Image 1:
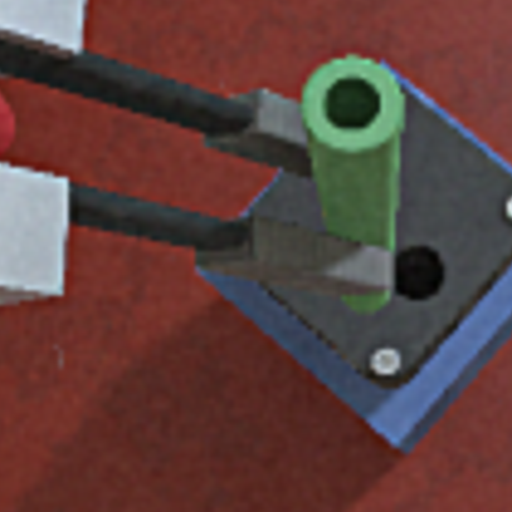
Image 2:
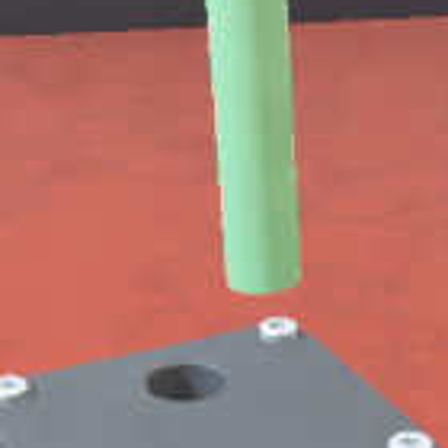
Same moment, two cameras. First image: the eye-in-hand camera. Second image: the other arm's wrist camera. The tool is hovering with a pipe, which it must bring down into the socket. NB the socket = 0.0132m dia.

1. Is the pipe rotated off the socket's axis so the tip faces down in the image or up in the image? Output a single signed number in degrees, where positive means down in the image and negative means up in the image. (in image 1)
0.3
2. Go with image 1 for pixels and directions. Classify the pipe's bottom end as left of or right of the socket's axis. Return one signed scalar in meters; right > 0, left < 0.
-0.0111
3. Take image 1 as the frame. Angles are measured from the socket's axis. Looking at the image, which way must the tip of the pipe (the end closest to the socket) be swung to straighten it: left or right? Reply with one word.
right
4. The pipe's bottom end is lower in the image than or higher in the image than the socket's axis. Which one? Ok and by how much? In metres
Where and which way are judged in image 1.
0.0061 m lower
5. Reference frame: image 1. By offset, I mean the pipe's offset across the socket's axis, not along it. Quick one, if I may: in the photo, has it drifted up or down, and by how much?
Down, 6.1 mm
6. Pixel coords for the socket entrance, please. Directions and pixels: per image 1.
(416, 273)
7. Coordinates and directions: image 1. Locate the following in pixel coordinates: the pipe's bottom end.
(365, 287)
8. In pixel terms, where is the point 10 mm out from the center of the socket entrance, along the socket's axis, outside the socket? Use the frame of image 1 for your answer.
(415, 265)
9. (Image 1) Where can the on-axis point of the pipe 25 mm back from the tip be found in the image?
(363, 265)
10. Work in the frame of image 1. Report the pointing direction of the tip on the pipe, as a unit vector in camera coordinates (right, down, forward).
[-0.02, 0.01, 1.00]
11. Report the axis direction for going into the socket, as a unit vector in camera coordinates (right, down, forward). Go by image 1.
[0.03, 0.01, 1.00]
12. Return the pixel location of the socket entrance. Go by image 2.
(186, 380)
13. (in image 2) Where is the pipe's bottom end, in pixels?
(263, 279)
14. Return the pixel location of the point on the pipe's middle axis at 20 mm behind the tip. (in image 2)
(256, 157)
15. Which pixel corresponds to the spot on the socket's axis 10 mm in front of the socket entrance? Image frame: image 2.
(184, 325)
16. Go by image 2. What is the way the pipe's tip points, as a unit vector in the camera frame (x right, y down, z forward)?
[0.11, 0.88, 0.46]
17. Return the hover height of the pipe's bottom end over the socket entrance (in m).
0.0173
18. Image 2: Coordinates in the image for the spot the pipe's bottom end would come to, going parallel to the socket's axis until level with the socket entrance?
(264, 376)
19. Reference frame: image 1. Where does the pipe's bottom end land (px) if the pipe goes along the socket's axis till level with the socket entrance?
(370, 299)
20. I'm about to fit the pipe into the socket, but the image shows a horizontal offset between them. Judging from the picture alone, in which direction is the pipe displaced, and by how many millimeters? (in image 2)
Right, 12.6 mm.
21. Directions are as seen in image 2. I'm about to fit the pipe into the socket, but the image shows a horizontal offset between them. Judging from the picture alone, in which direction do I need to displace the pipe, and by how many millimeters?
Left, 12.6 mm.
